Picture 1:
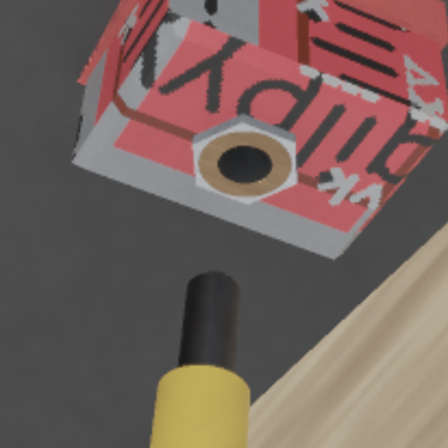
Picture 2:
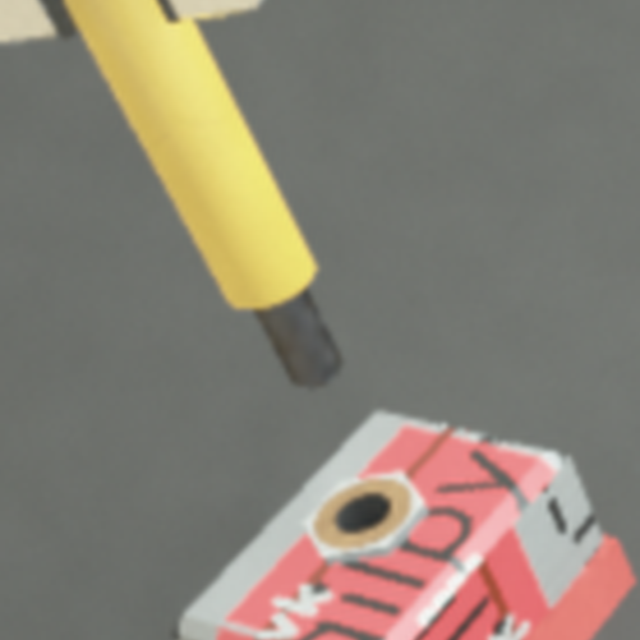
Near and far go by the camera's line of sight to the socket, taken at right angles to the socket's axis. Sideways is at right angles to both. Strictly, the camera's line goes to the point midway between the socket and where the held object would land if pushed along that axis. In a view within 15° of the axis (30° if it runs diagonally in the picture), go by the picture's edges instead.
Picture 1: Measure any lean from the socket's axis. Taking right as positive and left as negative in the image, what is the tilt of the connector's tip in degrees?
2°
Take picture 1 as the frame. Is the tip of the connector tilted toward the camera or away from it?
toward
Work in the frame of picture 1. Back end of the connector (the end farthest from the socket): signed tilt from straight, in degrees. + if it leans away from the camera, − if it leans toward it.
2°
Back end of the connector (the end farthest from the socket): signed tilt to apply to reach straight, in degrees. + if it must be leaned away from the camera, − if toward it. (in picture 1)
-2°
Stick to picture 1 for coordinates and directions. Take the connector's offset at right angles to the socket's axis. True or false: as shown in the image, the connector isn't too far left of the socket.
False
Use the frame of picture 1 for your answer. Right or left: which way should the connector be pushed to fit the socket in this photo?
It should be pushed to the right.
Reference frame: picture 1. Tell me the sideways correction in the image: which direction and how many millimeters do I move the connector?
Right, 2.8 mm
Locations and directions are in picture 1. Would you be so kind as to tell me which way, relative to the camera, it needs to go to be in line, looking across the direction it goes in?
Away from the camera
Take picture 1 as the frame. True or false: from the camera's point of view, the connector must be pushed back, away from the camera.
True
